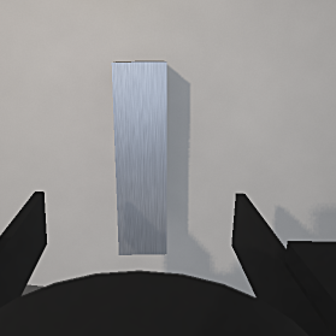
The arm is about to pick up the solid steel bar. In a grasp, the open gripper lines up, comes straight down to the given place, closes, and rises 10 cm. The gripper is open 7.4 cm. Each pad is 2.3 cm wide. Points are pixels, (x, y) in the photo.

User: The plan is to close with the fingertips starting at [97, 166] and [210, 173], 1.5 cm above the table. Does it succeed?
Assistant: Yes
